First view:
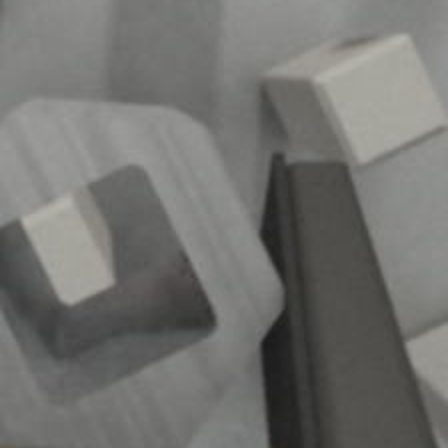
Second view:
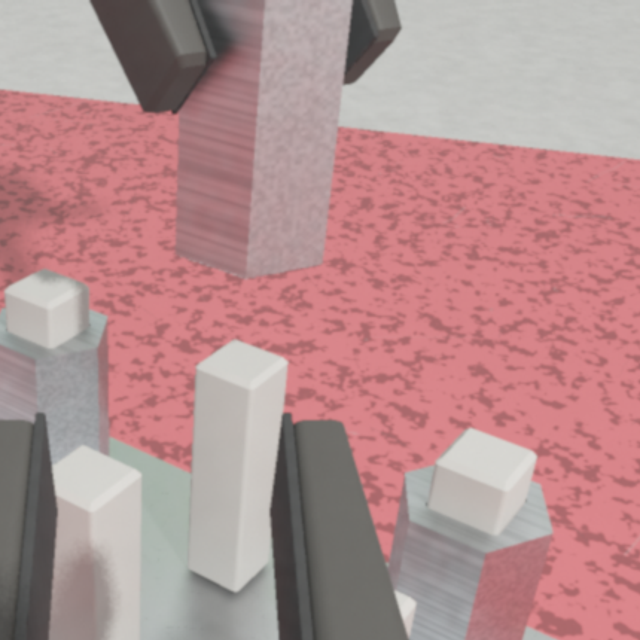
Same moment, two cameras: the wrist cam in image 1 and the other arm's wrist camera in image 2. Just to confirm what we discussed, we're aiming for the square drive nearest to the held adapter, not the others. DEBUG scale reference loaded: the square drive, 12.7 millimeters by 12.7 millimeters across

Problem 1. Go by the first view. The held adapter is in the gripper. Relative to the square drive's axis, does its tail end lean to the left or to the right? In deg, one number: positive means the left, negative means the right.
-0.1
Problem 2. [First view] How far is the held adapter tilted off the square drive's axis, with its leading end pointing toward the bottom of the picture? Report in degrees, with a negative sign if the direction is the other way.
0.1
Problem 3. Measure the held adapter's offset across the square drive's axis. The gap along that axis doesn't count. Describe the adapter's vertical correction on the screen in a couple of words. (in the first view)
Move it down
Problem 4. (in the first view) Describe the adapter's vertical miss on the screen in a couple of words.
Too far up
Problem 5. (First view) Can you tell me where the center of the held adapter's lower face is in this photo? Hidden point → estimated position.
[94, 219]
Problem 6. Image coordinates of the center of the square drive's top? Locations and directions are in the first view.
[46, 267]
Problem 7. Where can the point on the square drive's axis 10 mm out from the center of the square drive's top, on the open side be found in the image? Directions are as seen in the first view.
[43, 281]
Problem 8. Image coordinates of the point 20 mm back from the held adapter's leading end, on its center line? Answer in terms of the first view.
[95, 246]
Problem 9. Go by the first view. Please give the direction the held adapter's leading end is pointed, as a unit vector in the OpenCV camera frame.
[0.00, -0.09, 1.00]
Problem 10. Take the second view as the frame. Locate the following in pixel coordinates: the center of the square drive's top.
[242, 359]
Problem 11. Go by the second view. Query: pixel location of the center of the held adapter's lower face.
[250, 242]
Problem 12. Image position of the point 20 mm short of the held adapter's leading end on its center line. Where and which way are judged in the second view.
[259, 119]
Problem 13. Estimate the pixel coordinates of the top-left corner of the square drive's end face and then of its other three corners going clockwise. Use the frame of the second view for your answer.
[201, 362], [234, 339], [282, 357], [250, 381]
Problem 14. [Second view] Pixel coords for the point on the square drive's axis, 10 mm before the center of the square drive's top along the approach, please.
[245, 311]
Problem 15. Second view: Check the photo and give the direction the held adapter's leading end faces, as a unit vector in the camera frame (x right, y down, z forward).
[-0.02, 0.82, 0.58]
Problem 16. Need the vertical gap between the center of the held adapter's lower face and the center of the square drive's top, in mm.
28
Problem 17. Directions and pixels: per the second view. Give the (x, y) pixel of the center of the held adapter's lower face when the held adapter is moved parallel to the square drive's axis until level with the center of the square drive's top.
[240, 390]
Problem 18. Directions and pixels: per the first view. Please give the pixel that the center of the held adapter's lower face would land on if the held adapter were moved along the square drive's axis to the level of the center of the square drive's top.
[94, 192]
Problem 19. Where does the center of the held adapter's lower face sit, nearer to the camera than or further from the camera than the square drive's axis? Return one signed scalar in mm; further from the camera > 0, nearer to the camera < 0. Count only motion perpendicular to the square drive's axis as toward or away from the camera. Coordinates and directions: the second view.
-11
